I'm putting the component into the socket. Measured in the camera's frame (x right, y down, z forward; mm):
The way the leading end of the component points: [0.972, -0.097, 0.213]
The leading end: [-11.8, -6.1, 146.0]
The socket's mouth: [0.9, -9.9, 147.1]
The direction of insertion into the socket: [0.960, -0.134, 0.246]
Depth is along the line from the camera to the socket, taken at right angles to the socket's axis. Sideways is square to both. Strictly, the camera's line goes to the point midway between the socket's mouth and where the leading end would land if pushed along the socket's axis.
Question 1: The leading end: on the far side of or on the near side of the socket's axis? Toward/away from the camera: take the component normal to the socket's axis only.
Far side
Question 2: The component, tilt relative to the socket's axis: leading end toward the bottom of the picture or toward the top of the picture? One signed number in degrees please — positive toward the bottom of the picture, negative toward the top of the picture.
2
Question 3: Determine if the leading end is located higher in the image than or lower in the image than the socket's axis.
Lower
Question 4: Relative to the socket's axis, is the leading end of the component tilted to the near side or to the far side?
Near side
